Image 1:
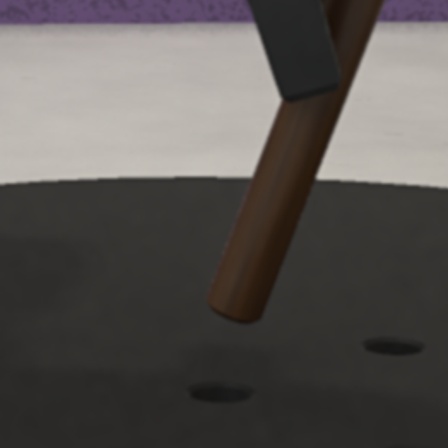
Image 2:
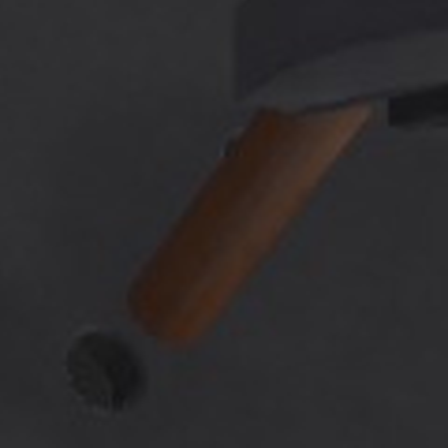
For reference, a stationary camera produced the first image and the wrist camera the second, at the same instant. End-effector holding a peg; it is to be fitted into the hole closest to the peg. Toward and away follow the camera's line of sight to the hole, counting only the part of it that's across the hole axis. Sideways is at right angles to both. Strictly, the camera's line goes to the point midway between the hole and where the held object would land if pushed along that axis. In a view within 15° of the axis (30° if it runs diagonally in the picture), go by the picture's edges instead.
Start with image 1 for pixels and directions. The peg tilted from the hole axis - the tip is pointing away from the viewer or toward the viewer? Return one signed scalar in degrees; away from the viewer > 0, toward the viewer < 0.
3
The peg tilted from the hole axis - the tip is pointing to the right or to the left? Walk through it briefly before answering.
Tip at (231, 313)
30 mm back along its center line: (325, 70)
If it were straight, that would be at (237, 51)
The difference has a component of 88.0 px to the right
At about 9.11 px/mm, that's 88.0 / 9.11 = 9.7 mm
Its tail end leans asin(9.7 / 30) = 19° that way, so its tip points to the left
Answer: left
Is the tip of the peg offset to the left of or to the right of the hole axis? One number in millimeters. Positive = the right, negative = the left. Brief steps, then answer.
Tip at (231, 313), hole at (220, 391)
Gap along the axis ≈ 9.2 mm
Pushed straight in, it lands at (229, 391)
Its miss has a component of 9.4 px to the right
Scale that way ≈ 8.76 px/mm
Offset = 9.4 / 8.76 = 1.1 mm
Answer: 1.1
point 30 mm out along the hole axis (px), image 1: (226, 133)
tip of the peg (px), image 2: (159, 318)
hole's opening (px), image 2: (106, 368)
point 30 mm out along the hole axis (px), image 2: (310, 230)
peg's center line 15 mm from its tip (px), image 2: (252, 193)
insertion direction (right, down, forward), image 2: [-0.59, 0.29, 0.75]
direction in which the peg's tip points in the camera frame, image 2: [-0.53, 0.59, 0.61]
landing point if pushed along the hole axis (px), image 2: (102, 356)
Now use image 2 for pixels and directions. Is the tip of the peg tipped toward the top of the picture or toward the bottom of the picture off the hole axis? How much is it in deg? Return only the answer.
down, 15°
